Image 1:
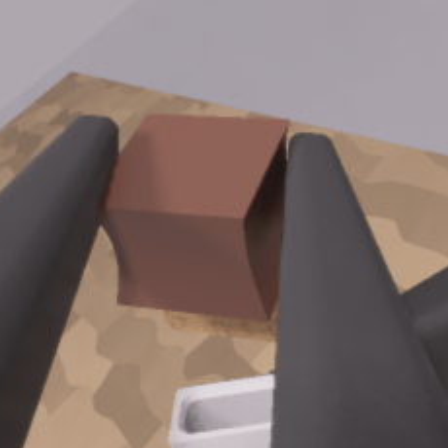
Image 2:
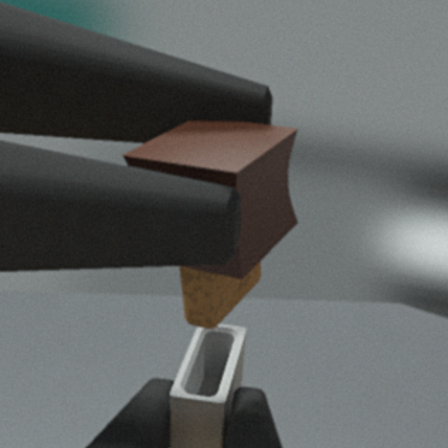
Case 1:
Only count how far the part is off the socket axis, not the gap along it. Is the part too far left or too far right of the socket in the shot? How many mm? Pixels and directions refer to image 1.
Right, 0.6 mm
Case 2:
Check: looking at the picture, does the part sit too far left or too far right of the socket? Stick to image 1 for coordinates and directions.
Too far right
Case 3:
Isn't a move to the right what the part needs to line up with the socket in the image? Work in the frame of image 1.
No
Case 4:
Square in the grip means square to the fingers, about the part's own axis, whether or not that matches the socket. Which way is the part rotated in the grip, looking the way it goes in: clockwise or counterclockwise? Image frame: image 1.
clockwise
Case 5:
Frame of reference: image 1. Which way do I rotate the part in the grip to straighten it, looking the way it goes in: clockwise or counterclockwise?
counterclockwise
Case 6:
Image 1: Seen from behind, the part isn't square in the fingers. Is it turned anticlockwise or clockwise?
clockwise
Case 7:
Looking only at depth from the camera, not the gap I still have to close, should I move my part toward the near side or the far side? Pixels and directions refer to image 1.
Toward the near side.
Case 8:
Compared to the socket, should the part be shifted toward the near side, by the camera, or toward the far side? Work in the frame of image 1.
Toward the near side, 2.4 mm.
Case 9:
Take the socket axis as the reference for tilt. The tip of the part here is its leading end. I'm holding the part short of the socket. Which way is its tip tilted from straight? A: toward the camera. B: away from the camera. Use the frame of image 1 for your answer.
B
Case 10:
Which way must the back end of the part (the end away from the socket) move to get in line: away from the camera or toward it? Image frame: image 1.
Away from the camera
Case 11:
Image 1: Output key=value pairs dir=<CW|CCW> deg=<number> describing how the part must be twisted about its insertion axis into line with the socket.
dir=CCW deg=18
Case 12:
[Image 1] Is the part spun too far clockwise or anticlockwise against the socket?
clockwise
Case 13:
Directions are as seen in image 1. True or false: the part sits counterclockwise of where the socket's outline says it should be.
False.
